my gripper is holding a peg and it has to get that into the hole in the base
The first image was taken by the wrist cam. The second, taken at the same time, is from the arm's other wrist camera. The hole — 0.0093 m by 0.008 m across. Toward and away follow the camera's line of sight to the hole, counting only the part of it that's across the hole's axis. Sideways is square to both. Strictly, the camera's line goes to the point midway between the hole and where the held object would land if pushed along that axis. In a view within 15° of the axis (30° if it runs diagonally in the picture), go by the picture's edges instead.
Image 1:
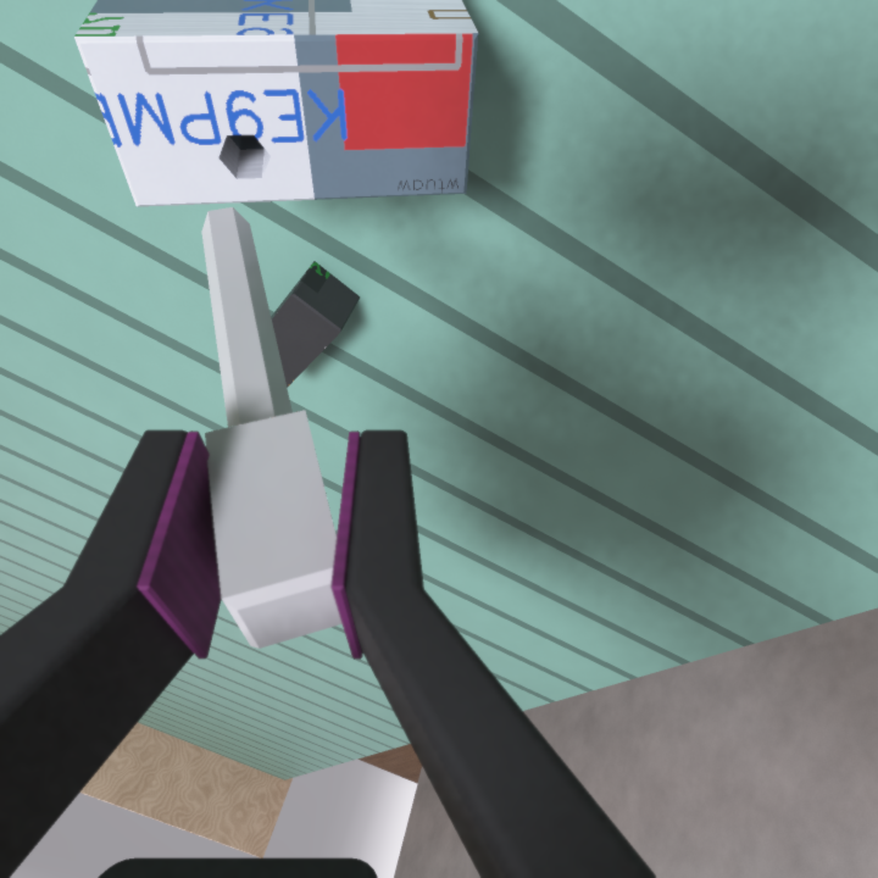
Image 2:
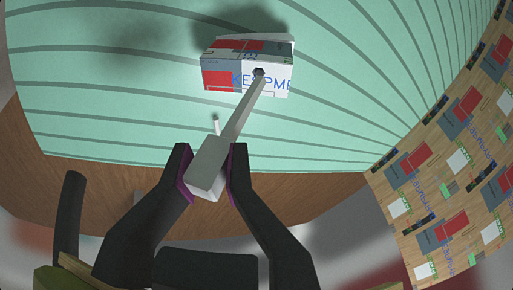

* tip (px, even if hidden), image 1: (225, 226)
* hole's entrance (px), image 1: (244, 157)
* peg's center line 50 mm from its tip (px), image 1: (265, 444)
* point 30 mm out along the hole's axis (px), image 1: (233, 252)
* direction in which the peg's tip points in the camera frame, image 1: [-0.30, -0.73, 0.61]
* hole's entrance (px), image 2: (258, 72)
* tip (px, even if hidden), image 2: (260, 80)
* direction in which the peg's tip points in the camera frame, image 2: [0.30, -0.75, 0.59]
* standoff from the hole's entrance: 16.1 mm
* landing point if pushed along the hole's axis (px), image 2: (263, 68)
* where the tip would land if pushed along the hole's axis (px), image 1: (232, 178)
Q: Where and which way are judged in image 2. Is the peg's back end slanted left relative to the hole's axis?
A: yes
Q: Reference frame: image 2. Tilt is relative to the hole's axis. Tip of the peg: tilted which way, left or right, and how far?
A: 9° to the right
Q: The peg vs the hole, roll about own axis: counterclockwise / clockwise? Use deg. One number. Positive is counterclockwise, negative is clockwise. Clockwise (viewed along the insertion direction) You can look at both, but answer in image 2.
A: +2
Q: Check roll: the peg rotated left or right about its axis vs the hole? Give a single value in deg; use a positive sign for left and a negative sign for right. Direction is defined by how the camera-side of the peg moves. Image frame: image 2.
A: +2
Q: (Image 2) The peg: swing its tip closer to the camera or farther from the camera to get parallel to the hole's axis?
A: farther
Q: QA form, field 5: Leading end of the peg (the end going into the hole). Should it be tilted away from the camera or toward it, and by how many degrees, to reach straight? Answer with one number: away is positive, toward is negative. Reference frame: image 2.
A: 2°
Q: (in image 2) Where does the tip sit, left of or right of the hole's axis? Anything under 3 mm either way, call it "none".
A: none
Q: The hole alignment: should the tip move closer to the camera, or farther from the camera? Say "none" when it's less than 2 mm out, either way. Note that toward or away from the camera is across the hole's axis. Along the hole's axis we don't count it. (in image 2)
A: farther
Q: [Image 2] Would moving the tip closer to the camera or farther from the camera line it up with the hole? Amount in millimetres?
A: farther, 4.4 mm
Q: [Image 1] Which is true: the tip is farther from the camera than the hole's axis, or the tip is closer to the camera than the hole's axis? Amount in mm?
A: farther, 4.7 mm
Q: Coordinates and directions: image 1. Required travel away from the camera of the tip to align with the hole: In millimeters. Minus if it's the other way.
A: -4.7
